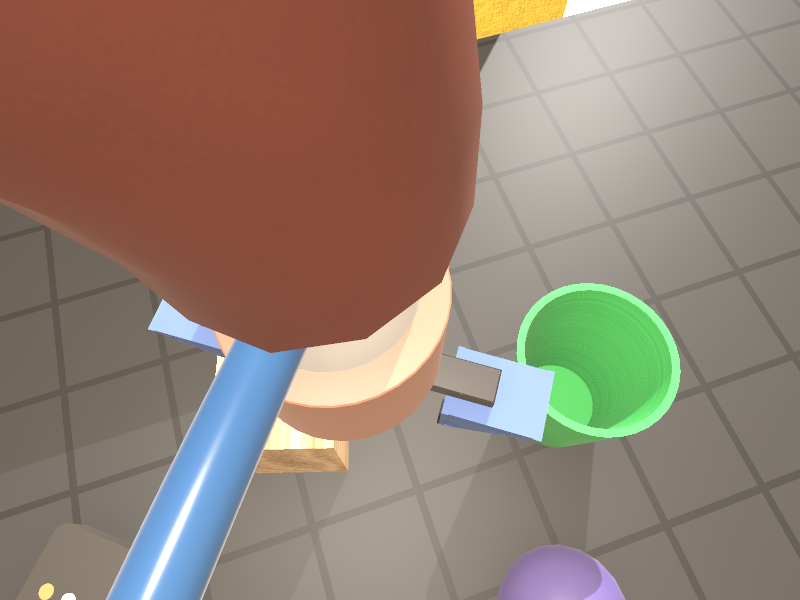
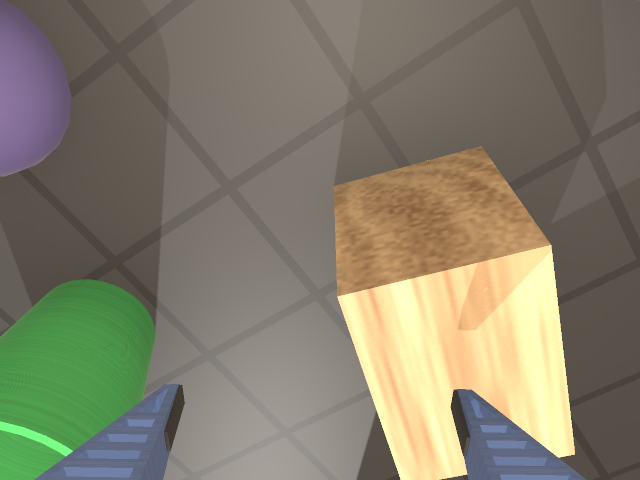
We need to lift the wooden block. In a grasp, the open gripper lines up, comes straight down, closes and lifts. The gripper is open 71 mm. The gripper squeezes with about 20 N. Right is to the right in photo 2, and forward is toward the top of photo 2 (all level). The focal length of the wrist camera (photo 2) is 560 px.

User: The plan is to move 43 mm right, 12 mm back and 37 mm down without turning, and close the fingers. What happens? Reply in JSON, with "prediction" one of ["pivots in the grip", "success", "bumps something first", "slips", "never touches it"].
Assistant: {"prediction": "success"}

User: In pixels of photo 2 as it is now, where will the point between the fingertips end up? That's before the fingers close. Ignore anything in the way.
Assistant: (447, 340)

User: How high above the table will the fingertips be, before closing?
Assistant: 47 mm

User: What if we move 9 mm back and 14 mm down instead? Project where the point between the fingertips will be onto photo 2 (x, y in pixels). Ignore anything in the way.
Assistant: (318, 383)

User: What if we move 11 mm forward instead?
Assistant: (317, 363)

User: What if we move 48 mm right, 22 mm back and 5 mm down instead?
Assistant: (484, 440)

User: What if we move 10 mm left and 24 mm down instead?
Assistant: (284, 338)

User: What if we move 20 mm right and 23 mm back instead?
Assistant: (387, 455)

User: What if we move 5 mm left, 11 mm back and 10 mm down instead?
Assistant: (301, 399)

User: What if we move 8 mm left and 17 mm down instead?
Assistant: (292, 353)
